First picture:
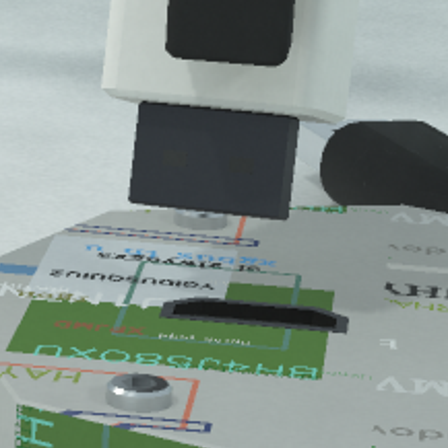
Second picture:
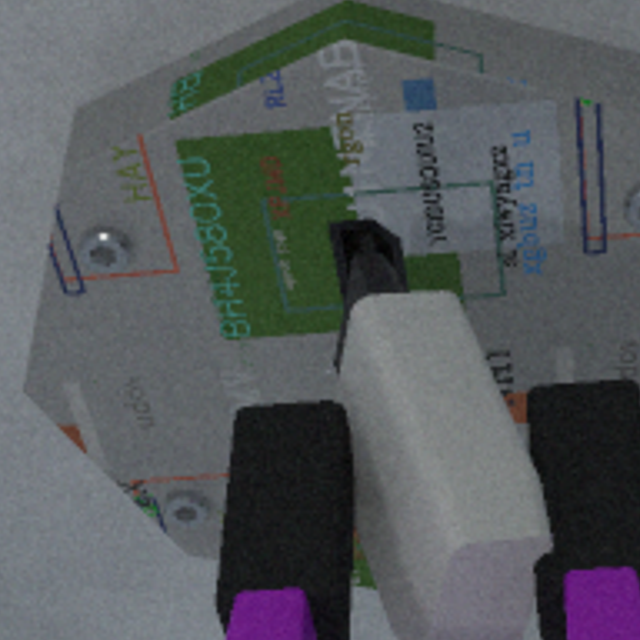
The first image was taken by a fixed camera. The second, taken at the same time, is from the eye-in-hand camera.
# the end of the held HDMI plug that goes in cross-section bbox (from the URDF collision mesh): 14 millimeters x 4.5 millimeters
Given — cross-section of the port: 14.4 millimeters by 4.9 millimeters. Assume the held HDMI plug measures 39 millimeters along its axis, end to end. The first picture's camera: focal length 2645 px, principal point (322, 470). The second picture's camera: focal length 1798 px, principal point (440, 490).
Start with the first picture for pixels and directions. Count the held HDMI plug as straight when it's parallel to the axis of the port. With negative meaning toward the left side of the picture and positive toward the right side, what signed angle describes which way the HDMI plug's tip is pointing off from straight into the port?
-2.7°
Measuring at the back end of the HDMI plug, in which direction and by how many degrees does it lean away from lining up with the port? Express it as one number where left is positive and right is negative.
-2.7°
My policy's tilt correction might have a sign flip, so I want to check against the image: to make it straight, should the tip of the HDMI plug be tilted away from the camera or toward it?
The tip should be tilted away from the camera.
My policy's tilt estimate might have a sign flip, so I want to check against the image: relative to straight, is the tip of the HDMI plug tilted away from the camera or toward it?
The tip is tilted toward the camera.
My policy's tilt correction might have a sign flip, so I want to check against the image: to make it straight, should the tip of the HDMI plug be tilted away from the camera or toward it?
The tip should be tilted away from the camera.
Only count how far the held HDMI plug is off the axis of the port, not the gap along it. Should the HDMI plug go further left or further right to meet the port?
right
